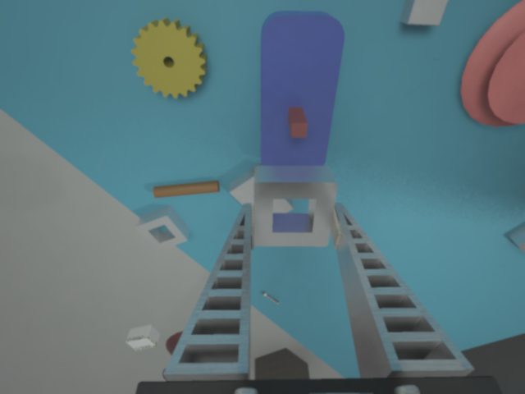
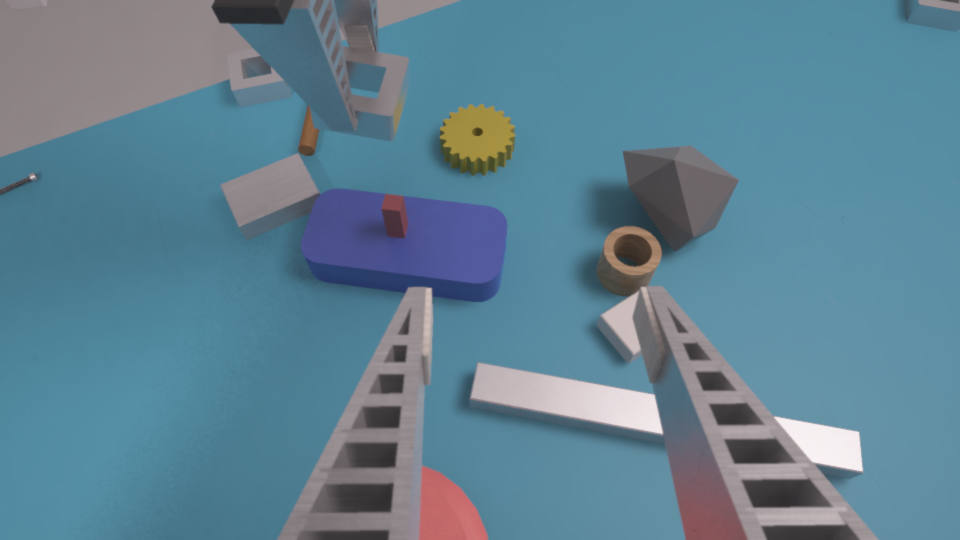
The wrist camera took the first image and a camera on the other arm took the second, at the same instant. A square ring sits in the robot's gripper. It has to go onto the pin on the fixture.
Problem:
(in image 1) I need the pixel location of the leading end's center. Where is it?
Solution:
(290, 197)

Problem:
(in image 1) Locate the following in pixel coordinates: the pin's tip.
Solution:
(299, 130)

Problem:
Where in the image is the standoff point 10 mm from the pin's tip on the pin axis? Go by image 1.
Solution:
(301, 138)

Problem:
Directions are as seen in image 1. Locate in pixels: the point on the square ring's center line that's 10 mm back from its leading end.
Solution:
(292, 210)

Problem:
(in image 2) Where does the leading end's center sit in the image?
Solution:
(362, 105)

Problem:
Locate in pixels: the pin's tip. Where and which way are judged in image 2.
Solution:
(392, 202)

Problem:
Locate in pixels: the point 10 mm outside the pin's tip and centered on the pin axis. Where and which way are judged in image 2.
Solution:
(389, 188)

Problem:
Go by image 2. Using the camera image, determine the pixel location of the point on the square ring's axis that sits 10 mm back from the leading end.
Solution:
(360, 86)

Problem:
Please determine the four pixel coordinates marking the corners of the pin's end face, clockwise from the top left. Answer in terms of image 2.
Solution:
(385, 193), (403, 195), (399, 211), (381, 208)

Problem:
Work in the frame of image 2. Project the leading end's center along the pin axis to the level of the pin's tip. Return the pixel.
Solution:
(380, 184)

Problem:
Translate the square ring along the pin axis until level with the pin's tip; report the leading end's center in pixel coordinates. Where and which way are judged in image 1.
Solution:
(282, 142)

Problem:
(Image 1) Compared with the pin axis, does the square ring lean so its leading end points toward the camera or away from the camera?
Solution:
away

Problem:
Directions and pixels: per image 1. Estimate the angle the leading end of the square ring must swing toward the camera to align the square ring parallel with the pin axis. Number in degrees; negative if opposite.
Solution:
5.4

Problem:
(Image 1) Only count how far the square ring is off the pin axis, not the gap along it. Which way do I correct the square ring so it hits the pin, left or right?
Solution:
right

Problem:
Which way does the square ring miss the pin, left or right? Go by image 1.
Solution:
left

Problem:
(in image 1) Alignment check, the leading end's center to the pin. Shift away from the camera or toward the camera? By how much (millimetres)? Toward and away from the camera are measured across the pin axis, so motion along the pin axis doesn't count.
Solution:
toward, 5.3 mm

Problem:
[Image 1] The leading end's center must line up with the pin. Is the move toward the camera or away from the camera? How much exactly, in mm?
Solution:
toward, 5.3 mm
